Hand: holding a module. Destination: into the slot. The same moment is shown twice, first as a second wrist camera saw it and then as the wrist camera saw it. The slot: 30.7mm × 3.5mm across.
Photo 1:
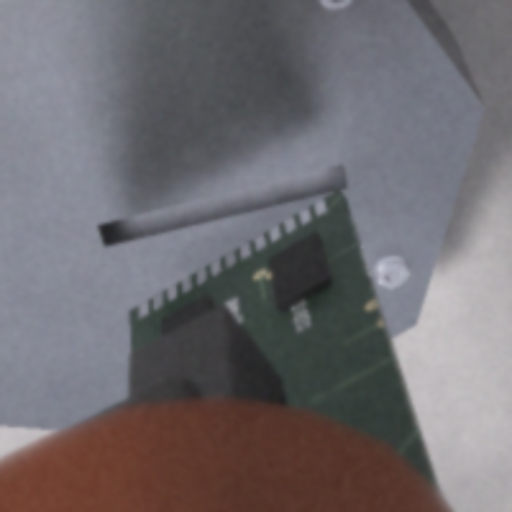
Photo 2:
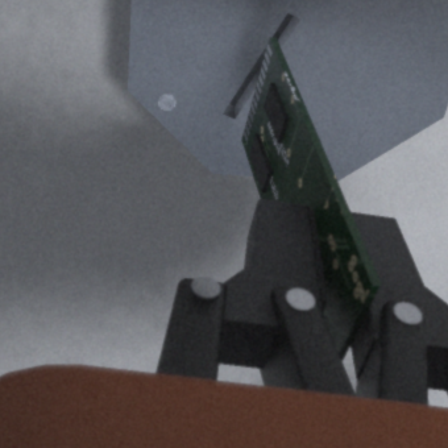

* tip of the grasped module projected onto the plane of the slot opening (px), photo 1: (228, 210)
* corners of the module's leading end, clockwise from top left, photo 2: (269, 36), (276, 37), (247, 139), (241, 139)
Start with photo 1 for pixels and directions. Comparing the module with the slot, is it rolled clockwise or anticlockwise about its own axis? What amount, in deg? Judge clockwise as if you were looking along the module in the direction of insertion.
17.8 deg anticlockwise
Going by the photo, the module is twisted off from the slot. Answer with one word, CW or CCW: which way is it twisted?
CCW
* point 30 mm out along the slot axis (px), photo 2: (267, 140)
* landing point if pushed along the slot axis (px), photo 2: (256, 69)
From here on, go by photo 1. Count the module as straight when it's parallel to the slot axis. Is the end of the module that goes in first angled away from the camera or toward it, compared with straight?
away
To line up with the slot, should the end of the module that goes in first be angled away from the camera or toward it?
toward
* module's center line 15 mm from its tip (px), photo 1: (244, 309)
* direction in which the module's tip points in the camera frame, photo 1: [0.05, -0.45, 0.89]
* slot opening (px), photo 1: (221, 206)
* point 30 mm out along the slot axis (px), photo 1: (246, 359)
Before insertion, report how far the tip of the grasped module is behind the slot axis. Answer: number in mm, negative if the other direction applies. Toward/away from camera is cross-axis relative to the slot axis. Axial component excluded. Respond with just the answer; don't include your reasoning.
+0.7
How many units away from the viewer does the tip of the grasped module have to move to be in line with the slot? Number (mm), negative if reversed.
-0.7
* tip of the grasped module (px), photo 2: (257, 90)
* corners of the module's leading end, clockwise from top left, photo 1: (129, 309), (339, 188), (346, 199), (136, 319)
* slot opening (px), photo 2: (260, 68)
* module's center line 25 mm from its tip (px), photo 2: (284, 163)
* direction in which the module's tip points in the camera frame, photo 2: [-0.18, -0.69, 0.70]
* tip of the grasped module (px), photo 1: (236, 255)
